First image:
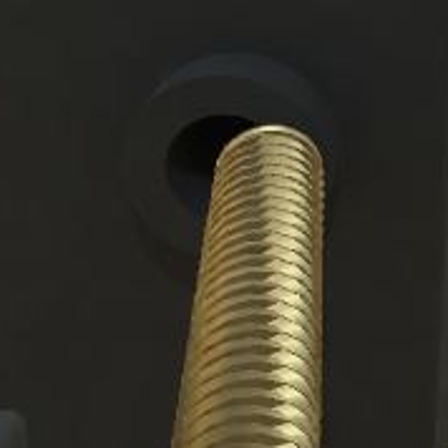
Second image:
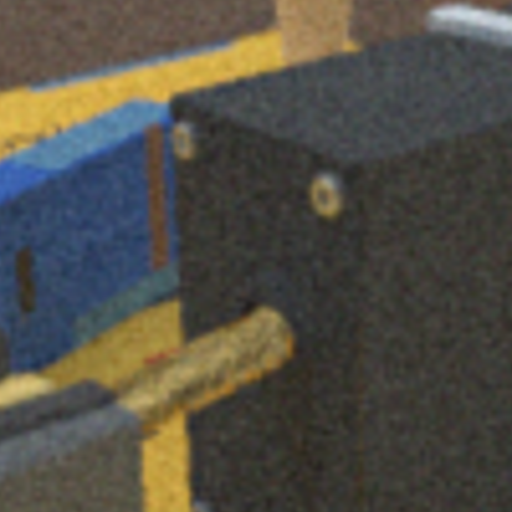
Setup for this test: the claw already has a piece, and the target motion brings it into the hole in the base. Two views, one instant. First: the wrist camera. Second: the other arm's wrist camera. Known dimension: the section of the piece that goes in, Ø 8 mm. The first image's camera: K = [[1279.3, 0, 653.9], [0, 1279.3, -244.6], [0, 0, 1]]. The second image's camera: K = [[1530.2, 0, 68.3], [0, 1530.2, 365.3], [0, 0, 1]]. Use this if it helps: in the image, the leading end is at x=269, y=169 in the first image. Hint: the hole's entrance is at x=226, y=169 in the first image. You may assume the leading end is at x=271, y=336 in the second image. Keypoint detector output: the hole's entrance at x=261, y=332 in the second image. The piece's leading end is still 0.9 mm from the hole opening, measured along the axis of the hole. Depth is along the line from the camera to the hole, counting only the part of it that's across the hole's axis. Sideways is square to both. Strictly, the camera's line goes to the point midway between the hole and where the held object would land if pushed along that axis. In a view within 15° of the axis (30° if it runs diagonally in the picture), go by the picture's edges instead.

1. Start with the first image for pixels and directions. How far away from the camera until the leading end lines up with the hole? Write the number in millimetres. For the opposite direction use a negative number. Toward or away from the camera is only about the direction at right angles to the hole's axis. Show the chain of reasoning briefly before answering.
The first image: leading end at x=269, y=169, hole at x=226, y=169
The second image: leading end at x=271, y=336, hole at x=261, y=332
Let g be the gap along the axis, d the offset away from the first image's camera, and s the offset to the right in the first image
s ≈ 2.8 mm
In the first image it looks -1.3 mm out along the axis: 0.57 g + 0.82 d - 0.02 s = -1.3
In the second image it looks -1.1 mm out along the axis: 0.84 g + 0.43 d - 0.33 s = -1.1
Solving: g = 0.9 mm, d = -2.1 mm
So: +2.1
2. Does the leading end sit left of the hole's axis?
no
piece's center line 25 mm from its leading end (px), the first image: x=249, y=408
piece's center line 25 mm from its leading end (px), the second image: x=140, y=402
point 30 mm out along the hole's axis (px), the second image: x=73, y=395
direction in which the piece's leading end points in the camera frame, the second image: [0.73, -0.34, 0.59]
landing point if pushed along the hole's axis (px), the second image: x=276, y=335
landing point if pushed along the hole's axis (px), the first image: x=272, y=162
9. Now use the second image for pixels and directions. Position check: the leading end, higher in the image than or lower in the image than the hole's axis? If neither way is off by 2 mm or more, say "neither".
neither
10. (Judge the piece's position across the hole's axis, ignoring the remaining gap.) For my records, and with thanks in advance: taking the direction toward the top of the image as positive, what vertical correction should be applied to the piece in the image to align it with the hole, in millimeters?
+1.0 mm
